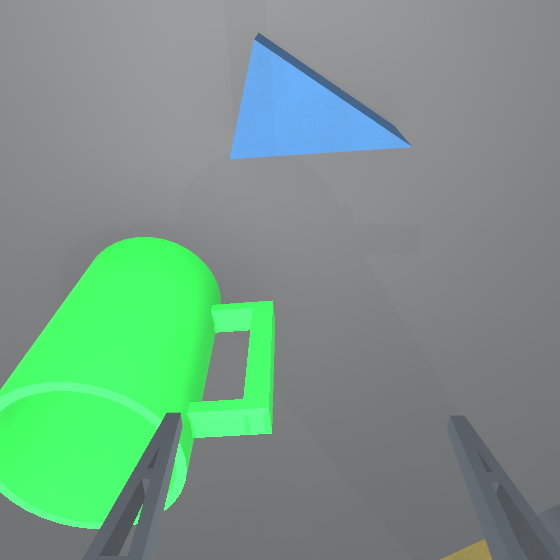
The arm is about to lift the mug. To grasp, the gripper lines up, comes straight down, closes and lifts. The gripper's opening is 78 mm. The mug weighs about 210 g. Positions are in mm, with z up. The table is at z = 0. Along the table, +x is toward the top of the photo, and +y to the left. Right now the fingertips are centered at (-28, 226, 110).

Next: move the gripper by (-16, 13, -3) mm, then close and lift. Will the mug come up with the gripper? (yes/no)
no

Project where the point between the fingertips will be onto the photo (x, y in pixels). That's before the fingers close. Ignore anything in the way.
(269, 451)

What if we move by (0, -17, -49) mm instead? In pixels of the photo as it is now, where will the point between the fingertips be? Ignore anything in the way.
(352, 326)

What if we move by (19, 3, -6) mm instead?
(306, 355)
